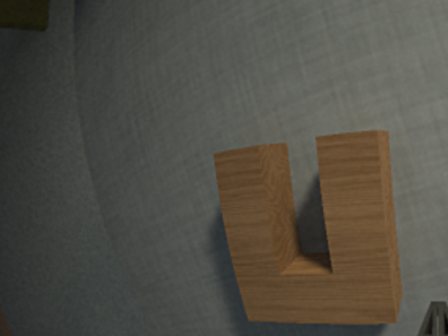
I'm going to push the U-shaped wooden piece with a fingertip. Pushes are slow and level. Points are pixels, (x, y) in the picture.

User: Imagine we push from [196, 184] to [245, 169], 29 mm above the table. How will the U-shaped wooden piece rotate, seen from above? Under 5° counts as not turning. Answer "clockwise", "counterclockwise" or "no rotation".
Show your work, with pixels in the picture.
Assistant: In the picture, it goes mostly right.
The center of mass is at [311, 237]. Projected to the push's height, it's at [304, 244].
The push's line passes above the center of mass.
Pushing right, above the center of mass, turns it clockwise.
Answer: clockwise
